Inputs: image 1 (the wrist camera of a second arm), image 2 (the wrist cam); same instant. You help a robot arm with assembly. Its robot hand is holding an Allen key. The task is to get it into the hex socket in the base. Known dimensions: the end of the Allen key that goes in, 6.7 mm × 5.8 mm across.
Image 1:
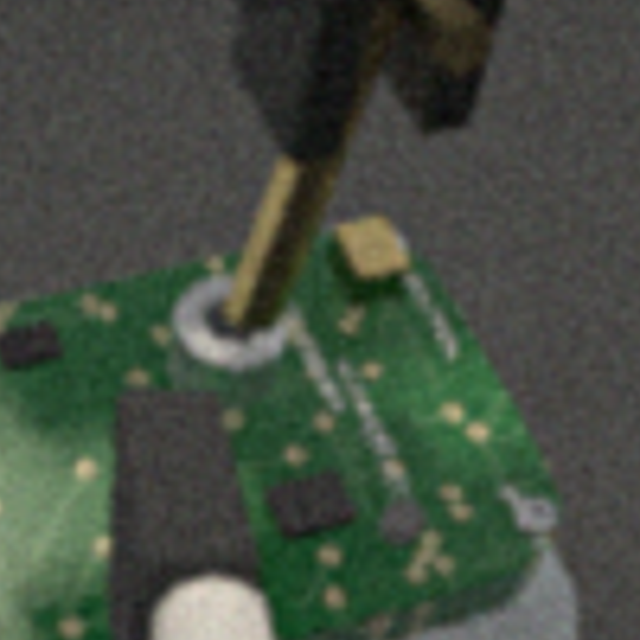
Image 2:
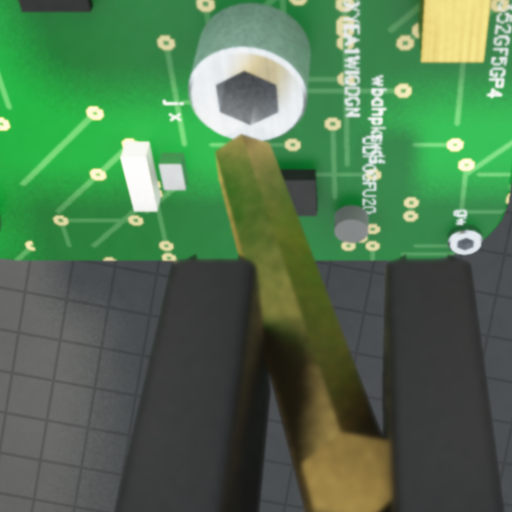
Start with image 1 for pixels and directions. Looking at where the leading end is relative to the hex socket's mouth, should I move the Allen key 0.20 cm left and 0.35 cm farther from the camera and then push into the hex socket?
Not yet. Tilt the Allen key's back end 6° left and 19° closer to the camera, pivoting on its leading end. Then make that move, and slide it straight in.
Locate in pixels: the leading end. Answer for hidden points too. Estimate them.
(250, 319)
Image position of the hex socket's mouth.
(232, 319)
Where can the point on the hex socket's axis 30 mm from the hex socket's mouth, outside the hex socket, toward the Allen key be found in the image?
(274, 144)
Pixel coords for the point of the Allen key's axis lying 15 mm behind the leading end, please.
(293, 210)
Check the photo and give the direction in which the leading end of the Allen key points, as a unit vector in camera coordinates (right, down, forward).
[-0.27, 0.83, 0.48]
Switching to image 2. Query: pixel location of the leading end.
(243, 159)
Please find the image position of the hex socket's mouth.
(247, 98)
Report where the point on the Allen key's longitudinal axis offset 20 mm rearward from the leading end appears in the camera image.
(278, 268)
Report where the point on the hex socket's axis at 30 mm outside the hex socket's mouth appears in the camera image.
(211, 323)
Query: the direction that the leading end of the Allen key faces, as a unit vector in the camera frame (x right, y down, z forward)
[-0.27, -0.48, 0.84]
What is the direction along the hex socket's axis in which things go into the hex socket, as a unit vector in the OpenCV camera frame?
[0.00, -0.67, 0.74]
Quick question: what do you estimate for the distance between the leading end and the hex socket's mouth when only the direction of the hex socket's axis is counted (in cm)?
0.53
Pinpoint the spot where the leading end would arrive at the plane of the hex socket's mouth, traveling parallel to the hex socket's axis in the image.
(248, 127)
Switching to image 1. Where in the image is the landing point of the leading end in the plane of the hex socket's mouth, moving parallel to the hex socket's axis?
(243, 347)
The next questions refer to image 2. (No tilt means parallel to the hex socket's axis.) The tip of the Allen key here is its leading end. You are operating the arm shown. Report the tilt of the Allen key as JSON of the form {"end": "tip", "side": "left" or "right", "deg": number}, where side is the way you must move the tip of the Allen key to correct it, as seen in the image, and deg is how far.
{"end": "tip", "side": "right", "deg": 13}
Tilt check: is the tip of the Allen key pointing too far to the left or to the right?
left
